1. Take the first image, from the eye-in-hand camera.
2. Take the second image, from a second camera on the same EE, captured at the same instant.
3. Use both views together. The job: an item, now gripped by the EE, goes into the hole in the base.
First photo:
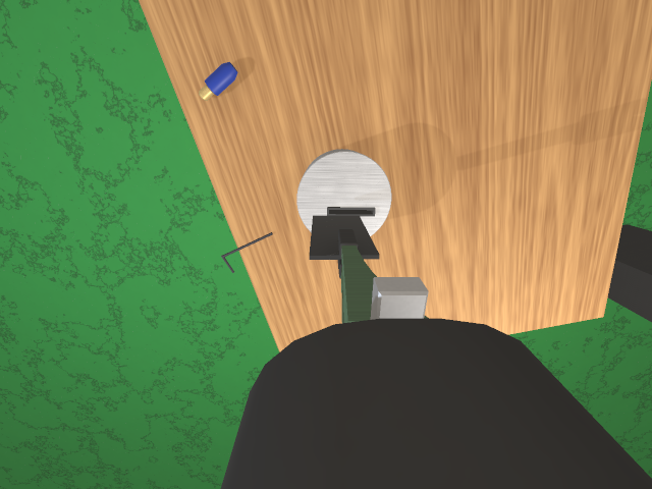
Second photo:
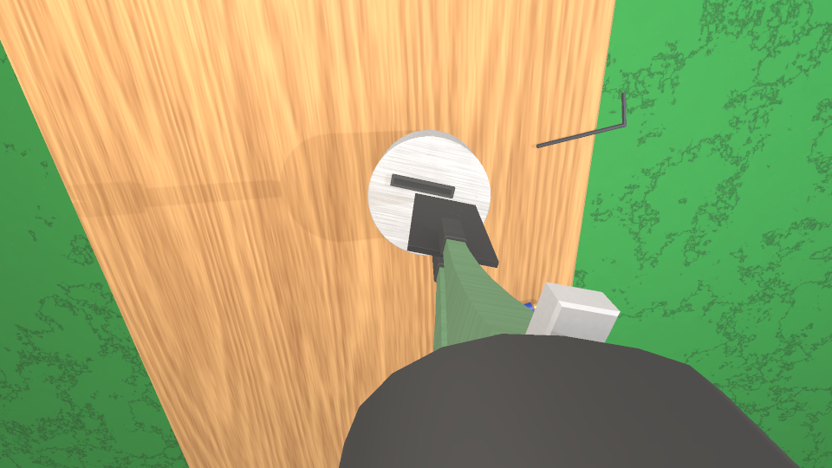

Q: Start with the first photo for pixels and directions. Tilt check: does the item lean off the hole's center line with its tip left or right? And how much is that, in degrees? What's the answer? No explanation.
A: Left, 1 deg

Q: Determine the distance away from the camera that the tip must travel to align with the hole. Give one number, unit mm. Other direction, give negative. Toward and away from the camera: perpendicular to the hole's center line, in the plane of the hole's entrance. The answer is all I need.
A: 6.1

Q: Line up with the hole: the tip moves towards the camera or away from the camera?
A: Away

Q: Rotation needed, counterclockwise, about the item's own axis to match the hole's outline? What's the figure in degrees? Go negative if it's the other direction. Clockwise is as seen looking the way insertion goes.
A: -1
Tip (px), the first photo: [336, 217]
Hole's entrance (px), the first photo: [351, 212]
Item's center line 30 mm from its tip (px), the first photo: [338, 226]
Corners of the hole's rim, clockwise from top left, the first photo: [329, 209], [373, 210], [372, 214], [329, 214]
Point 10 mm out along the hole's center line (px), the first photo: [352, 214]
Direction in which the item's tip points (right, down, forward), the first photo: [-0.02, -0.37, 0.93]
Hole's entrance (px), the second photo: [422, 186]
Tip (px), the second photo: [445, 201]
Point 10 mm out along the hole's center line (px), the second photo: [422, 190]
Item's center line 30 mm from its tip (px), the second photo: [447, 214]
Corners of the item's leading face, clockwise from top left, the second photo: [415, 192], [475, 205], [474, 209], [414, 197]
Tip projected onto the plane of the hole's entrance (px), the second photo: [443, 192]
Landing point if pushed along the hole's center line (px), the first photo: [335, 210]
